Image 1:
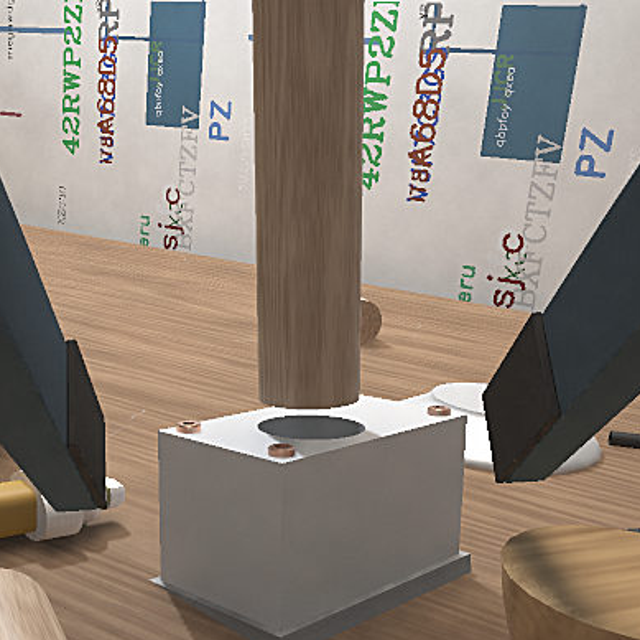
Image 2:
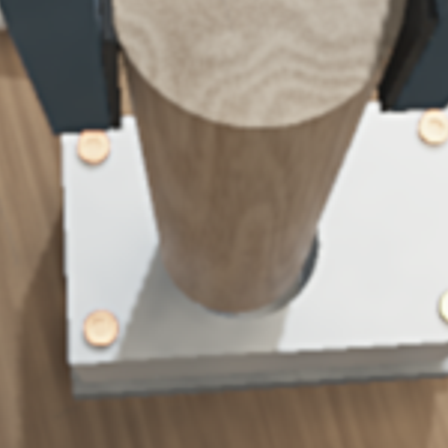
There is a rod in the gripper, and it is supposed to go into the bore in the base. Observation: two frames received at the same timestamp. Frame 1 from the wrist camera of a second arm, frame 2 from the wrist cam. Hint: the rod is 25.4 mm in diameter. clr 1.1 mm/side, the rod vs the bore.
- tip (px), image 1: (308, 397)
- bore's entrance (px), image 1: (311, 426)
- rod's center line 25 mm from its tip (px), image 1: (308, 297)
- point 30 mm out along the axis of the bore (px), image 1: (313, 308)
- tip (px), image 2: (232, 238)
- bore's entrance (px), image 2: (242, 240)
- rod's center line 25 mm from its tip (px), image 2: (235, 208)
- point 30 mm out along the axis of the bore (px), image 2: (253, 205)
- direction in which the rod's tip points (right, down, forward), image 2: [0.02, 0.31, 0.95]
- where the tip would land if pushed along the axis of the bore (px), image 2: (230, 246)
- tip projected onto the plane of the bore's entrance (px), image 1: (308, 428)
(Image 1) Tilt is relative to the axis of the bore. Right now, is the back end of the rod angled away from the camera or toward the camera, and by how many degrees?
Toward the camera, 2 degrees
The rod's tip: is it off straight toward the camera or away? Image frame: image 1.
Away, by 2°.
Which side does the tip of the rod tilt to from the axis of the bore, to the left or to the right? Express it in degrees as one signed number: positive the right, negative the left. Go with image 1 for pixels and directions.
+1
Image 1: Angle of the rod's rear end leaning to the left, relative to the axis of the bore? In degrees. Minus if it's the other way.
+1
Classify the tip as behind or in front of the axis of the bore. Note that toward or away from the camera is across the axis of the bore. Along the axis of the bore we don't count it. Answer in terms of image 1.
in front
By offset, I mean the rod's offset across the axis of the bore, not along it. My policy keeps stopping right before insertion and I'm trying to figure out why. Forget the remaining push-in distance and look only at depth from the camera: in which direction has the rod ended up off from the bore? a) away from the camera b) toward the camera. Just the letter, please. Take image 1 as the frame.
b
